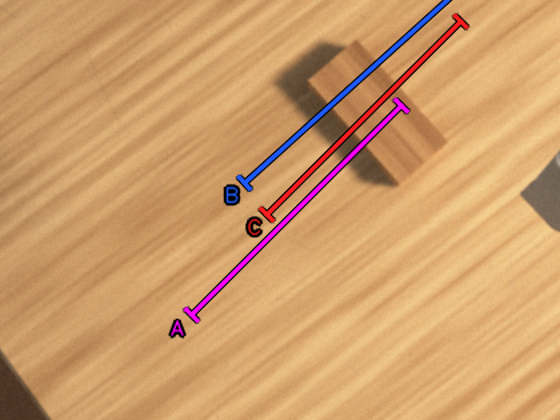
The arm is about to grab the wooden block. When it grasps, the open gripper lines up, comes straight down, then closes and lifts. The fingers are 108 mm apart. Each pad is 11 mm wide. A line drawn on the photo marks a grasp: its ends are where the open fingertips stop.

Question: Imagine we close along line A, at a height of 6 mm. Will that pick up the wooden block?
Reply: No.
